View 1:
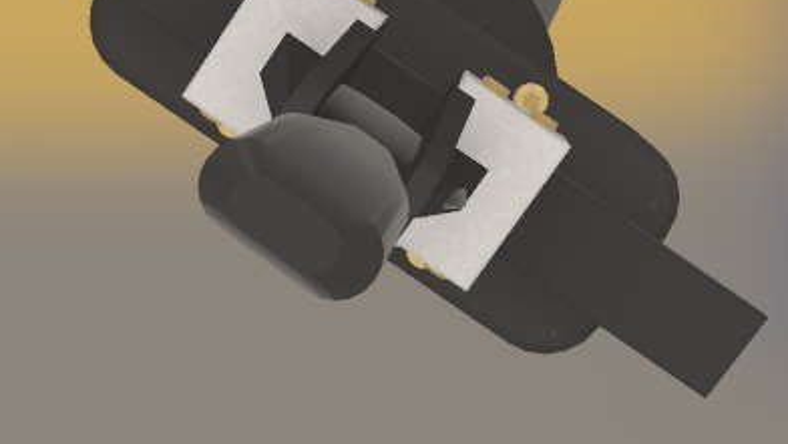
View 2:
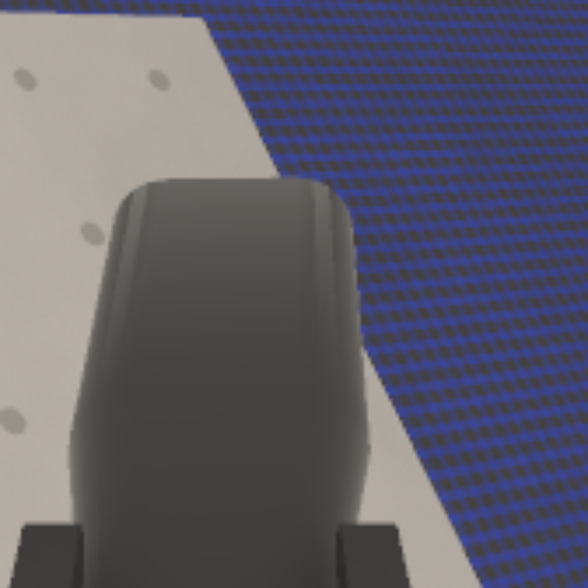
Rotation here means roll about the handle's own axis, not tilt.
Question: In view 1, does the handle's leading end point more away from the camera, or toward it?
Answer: Toward
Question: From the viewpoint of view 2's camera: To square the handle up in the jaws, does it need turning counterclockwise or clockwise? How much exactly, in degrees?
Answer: Clockwise, 2°
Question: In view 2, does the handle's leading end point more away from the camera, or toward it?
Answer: Away
